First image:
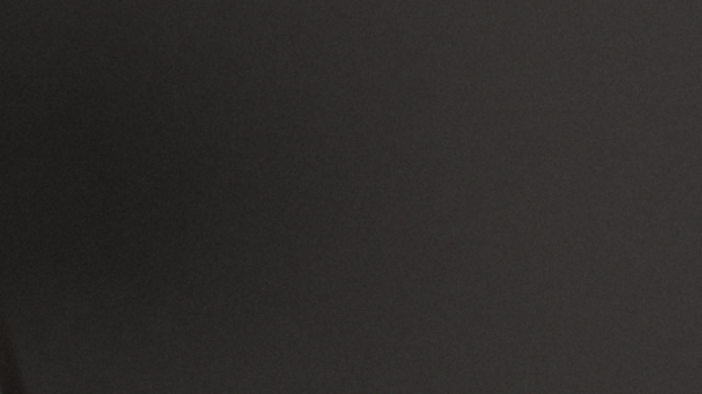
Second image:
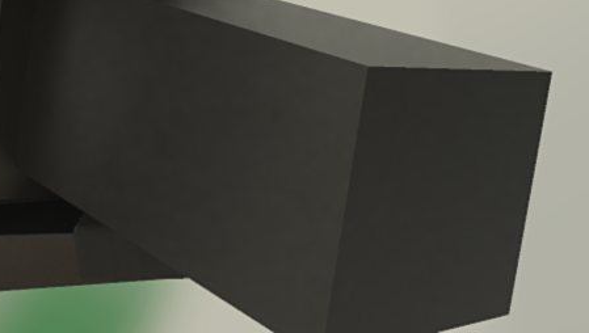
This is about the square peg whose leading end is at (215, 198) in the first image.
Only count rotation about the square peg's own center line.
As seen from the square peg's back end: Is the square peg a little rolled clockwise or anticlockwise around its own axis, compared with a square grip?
Anticlockwise

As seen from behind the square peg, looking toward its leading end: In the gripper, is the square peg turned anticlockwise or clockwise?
Anticlockwise

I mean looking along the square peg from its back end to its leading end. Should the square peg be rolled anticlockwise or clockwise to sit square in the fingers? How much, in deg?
14 deg clockwise

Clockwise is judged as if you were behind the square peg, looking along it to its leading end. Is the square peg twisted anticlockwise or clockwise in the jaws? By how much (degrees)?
14 deg anticlockwise

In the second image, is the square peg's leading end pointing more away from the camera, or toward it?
Toward
